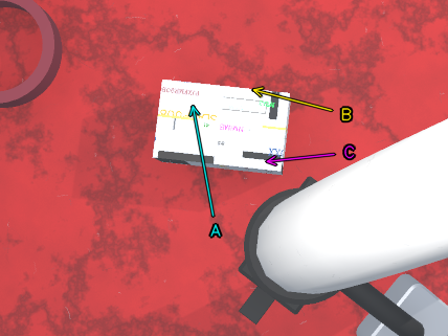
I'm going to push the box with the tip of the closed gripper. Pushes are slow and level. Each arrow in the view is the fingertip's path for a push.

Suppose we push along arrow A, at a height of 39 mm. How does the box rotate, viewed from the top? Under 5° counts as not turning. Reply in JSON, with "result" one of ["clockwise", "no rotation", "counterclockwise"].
{"result": "clockwise"}
